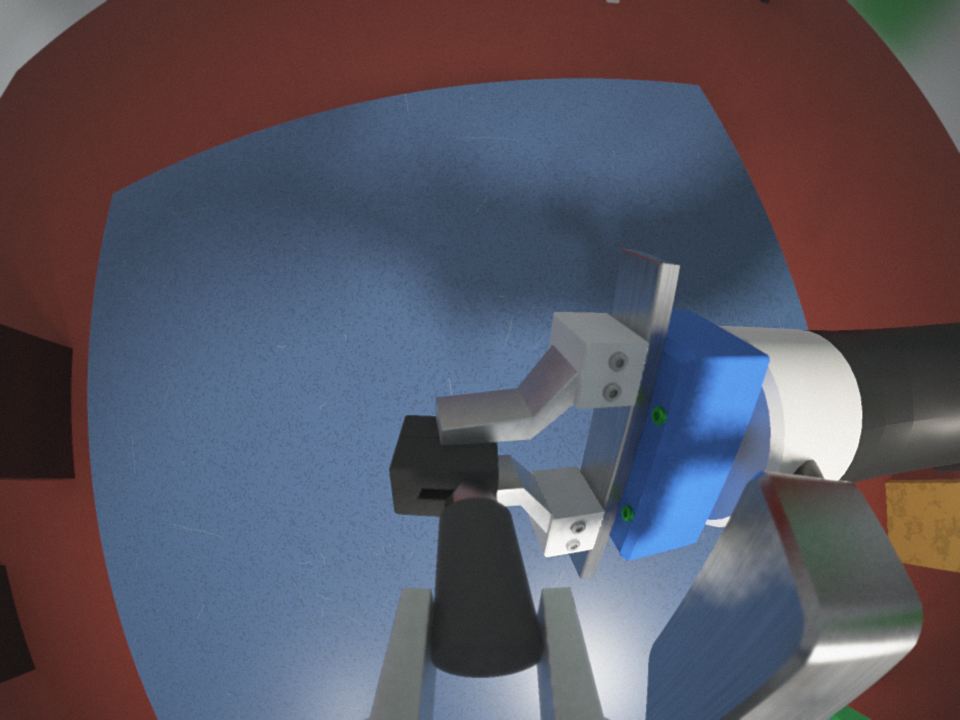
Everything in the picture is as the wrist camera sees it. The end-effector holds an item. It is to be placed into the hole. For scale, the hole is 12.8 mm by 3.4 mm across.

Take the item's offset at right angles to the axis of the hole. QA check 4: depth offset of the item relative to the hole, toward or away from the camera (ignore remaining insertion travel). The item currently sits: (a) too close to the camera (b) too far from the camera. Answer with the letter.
a

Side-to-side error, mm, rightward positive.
6 mm

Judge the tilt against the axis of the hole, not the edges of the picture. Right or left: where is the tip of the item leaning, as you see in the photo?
left

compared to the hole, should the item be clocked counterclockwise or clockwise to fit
counterclockwise

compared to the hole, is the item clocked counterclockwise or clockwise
clockwise
